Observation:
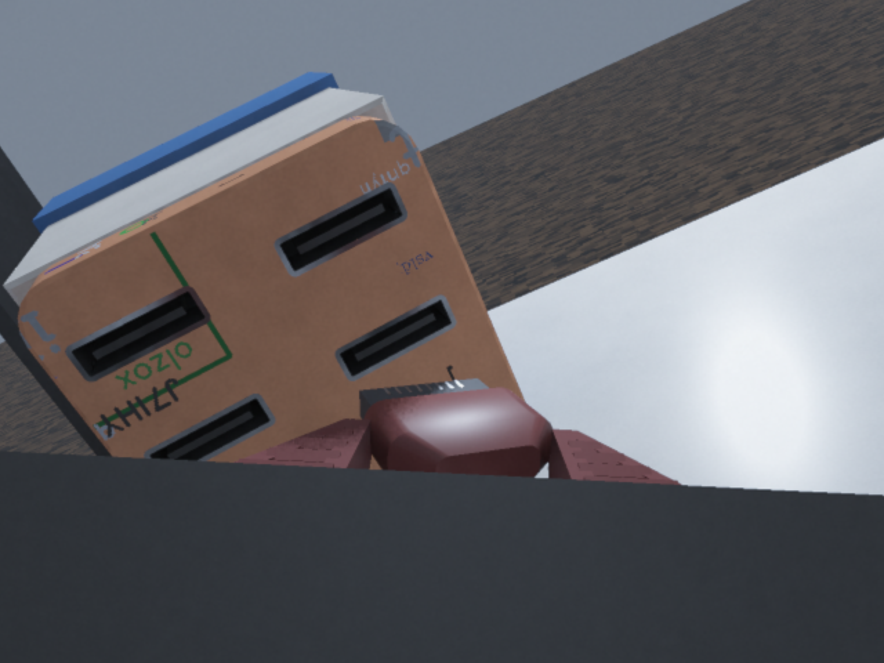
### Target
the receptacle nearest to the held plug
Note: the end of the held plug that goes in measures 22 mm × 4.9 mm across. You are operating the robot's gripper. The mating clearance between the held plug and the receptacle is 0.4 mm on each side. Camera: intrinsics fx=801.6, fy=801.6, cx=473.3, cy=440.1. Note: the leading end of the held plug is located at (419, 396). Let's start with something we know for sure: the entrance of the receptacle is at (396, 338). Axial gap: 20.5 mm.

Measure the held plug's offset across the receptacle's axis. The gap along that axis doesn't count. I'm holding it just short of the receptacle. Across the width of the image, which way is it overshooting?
To the left.
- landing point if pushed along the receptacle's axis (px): (392, 360)
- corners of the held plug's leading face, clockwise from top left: (358, 389), (477, 377), (476, 403), (359, 416)
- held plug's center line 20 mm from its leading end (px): (459, 438)
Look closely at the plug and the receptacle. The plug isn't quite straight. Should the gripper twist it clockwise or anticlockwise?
anticlockwise
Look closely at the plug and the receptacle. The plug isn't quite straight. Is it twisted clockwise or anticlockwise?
clockwise
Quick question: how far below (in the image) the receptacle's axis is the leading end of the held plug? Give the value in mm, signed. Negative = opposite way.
4.5
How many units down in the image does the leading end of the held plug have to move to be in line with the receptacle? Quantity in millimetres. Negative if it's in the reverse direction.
-4.5
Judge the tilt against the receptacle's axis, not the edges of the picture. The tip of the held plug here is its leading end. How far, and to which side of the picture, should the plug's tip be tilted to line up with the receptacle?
3° to the right
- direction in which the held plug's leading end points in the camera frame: [-0.37, -0.38, 0.85]
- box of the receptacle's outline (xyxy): [339, 299, 452, 377]
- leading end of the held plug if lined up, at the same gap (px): (424, 372)
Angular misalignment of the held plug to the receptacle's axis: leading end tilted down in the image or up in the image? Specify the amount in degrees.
1 degree down
